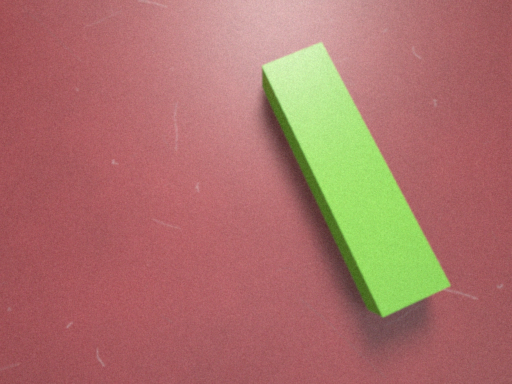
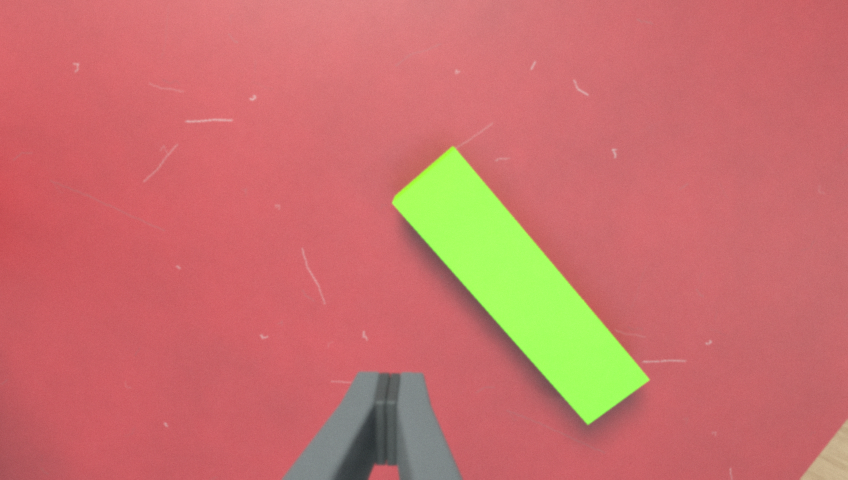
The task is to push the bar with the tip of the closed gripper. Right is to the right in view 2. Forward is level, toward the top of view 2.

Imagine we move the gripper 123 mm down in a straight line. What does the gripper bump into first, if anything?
Nothing
